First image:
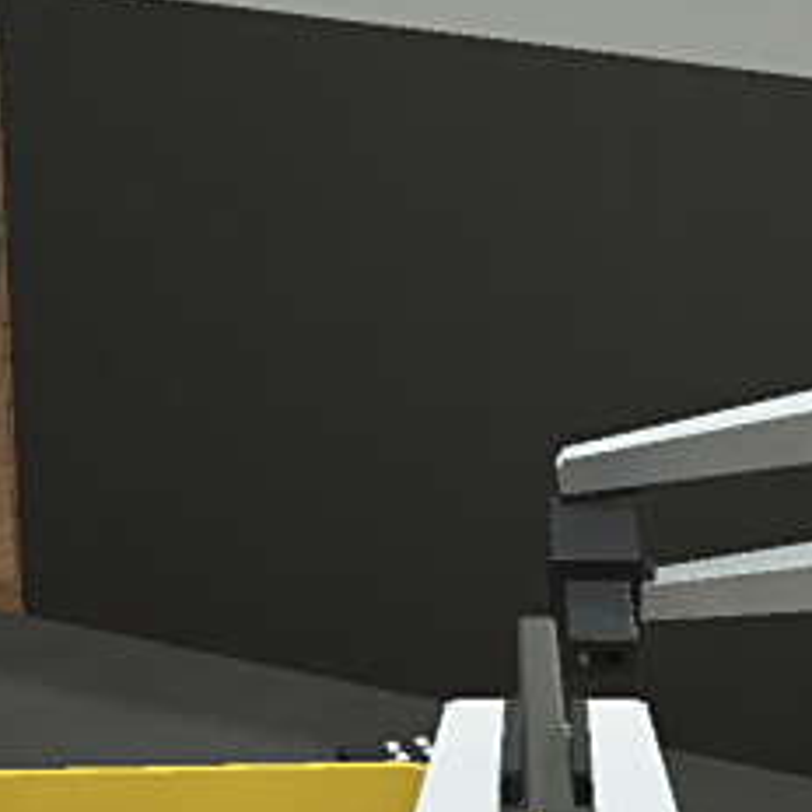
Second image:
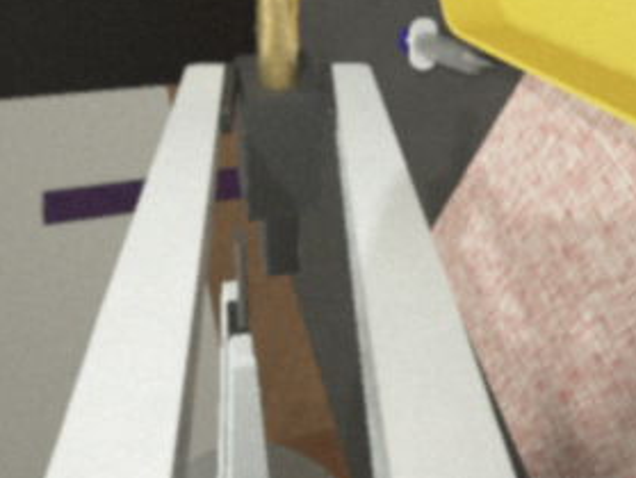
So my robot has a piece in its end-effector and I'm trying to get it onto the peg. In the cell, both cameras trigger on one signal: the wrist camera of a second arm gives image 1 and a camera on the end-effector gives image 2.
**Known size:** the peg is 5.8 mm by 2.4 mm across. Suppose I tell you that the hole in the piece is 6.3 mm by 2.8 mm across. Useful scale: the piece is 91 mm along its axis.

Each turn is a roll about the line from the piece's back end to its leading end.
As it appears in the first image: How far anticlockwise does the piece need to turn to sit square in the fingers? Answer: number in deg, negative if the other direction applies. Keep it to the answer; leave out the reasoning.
9.5

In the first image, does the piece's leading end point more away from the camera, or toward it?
Toward
